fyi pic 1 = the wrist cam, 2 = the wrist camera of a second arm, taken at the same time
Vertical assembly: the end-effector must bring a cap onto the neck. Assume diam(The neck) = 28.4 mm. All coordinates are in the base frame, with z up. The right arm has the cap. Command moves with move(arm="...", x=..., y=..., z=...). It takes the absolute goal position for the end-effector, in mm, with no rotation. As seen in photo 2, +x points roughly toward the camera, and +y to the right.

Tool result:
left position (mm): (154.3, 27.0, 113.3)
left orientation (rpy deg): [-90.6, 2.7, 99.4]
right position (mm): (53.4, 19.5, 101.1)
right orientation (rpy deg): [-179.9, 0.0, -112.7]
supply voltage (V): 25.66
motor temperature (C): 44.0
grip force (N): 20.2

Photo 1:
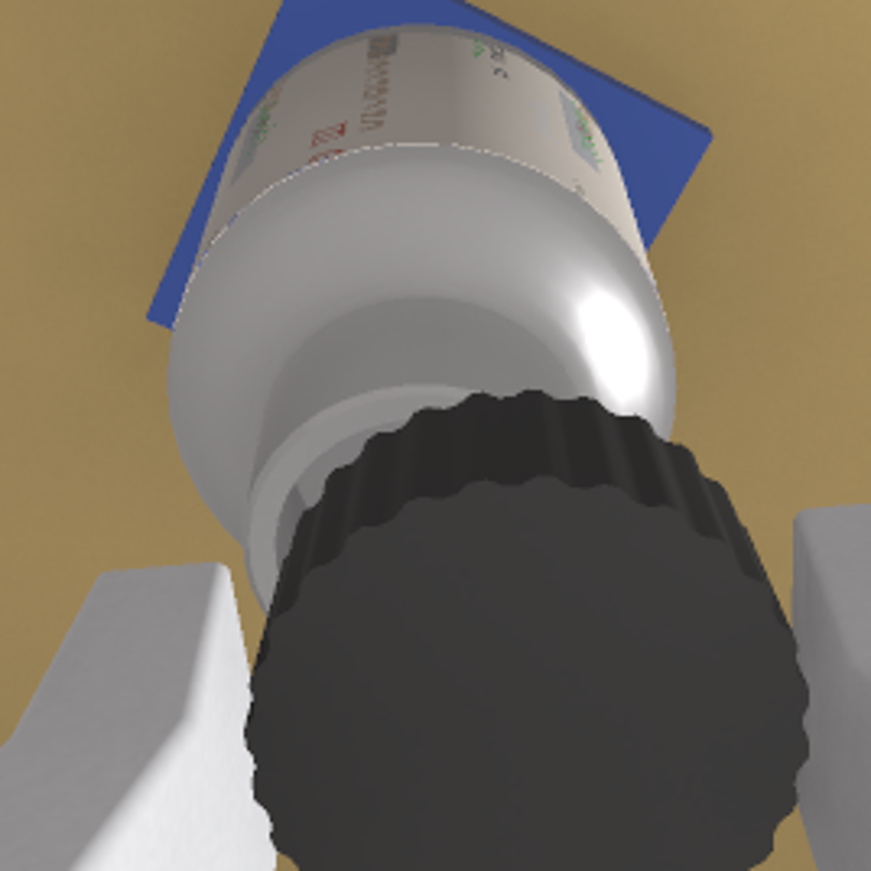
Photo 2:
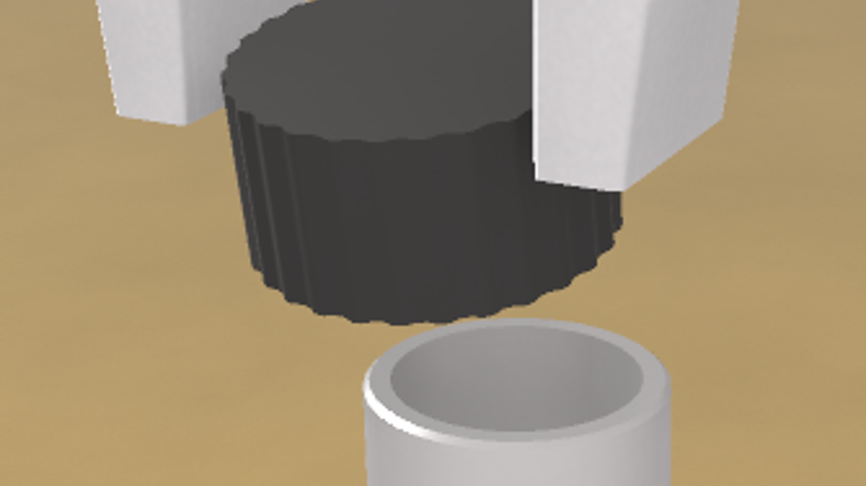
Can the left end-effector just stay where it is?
move(arm="left", x=154.3, y=27.0, z=113.3)

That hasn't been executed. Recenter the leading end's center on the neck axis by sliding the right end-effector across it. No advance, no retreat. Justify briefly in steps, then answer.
Now at (53.4, 19.5, 101.1)
Move by (0.6, 7.3, 0.0)
x: 53.4 + 0.6 = 54.0
y: 19.5 + 7.3 = 26.8
z: 101.1 + 0.0 = 101.1
Final answer: move(arm="right", x=54.0, y=26.8, z=101.1)
